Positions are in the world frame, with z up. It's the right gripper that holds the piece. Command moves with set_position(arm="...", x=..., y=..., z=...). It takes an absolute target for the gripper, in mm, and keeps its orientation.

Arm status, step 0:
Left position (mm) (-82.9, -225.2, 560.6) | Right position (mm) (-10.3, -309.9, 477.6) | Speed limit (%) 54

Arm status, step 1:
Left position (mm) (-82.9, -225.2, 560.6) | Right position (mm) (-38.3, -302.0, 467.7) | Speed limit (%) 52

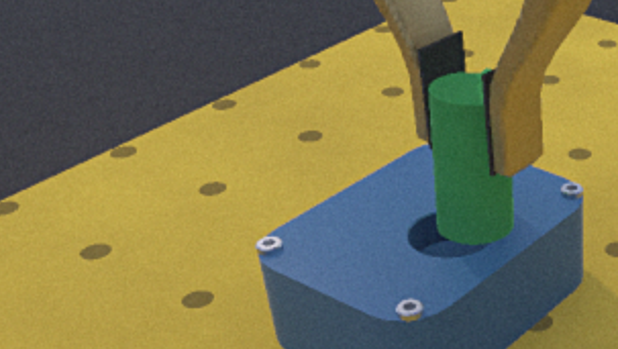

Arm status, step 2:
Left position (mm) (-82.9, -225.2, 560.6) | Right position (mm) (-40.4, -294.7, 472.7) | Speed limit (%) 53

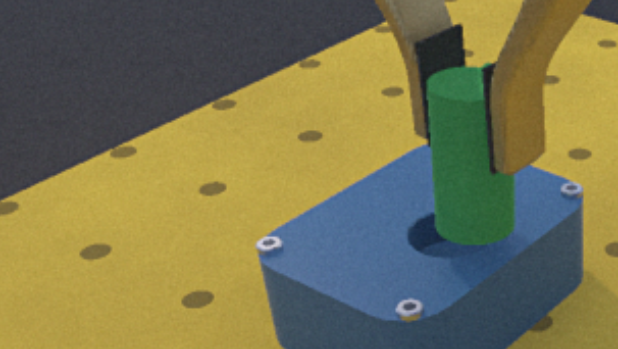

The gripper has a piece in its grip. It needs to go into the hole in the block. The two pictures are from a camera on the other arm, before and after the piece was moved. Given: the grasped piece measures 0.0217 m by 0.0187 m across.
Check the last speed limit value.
53%
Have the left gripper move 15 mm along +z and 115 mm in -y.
set_position(arm="left", x=-82.9, y=-340.2, z=575.6)
